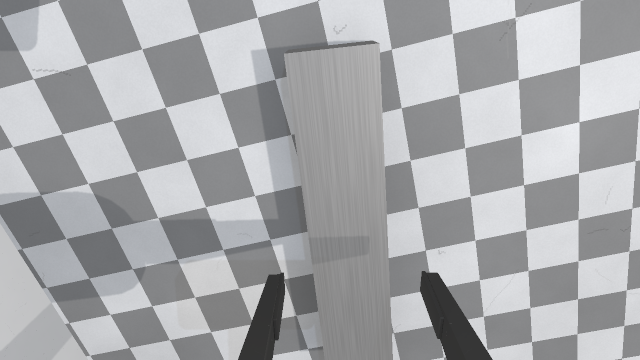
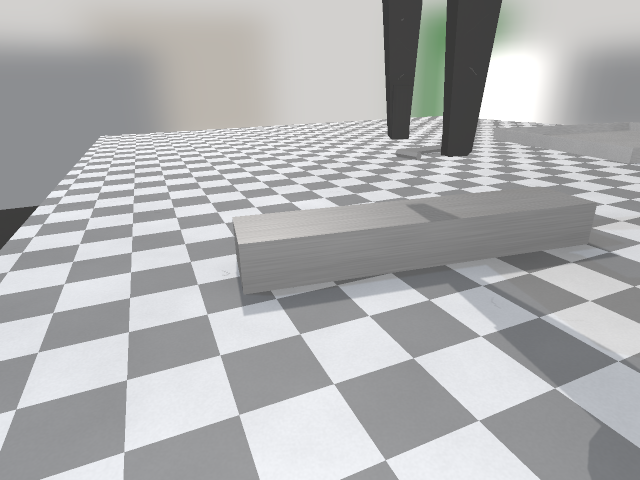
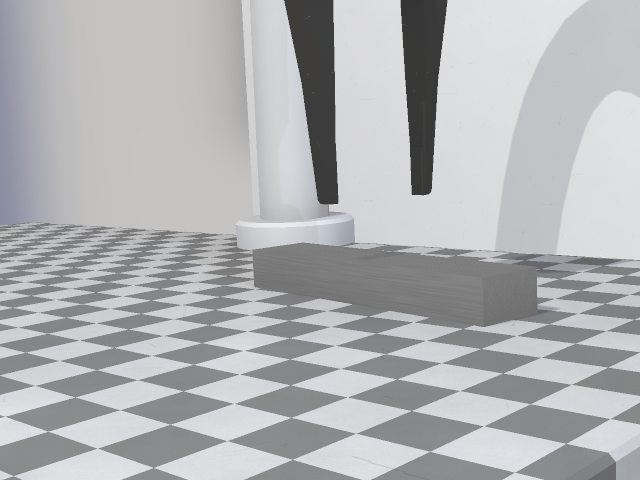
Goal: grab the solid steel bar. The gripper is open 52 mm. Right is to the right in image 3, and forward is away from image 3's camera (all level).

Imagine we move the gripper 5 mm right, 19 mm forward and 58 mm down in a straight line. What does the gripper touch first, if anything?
The solid steel bar
